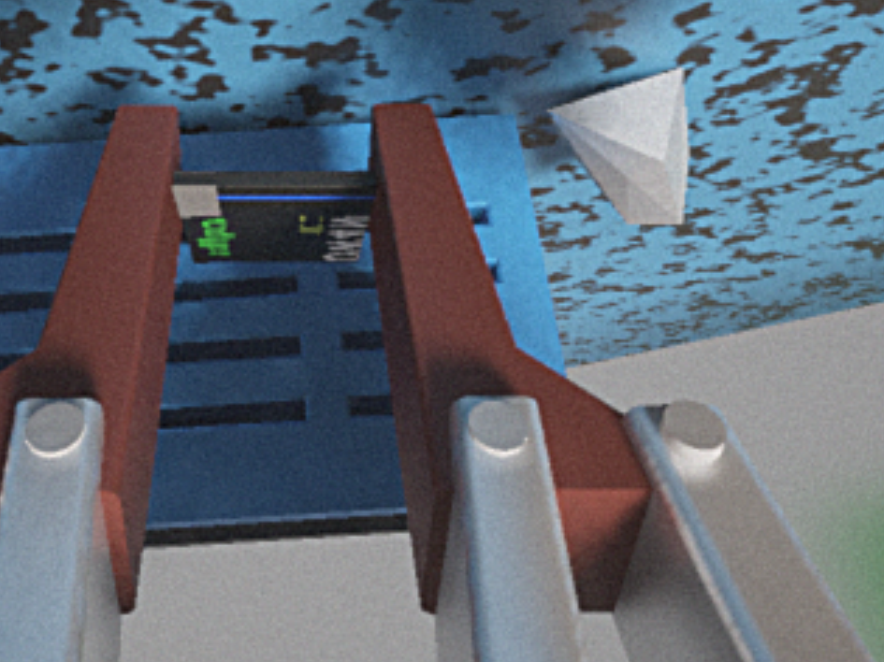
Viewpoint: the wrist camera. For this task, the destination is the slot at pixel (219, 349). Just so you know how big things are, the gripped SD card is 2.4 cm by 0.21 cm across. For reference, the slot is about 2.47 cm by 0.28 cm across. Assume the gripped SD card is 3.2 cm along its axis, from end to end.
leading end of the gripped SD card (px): (275, 255)
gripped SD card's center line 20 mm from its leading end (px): (274, 211)
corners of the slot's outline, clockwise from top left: (137, 345), (300, 334), (301, 353), (136, 364)

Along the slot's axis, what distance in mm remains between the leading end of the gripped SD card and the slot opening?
Can't tell exactly when looking along the axis: probably 3 to 19 mm. A side view would help.
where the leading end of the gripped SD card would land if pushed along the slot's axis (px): (277, 272)

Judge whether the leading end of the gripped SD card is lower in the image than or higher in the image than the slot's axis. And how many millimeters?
12 mm higher

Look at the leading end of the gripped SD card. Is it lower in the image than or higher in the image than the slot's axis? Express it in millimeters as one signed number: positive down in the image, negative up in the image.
-12

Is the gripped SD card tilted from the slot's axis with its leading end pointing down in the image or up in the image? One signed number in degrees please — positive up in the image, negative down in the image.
0

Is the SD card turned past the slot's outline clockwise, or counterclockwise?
clockwise

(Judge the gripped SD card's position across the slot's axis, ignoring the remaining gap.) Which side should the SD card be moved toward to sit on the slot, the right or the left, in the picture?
left
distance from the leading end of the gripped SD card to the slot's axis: 15 mm
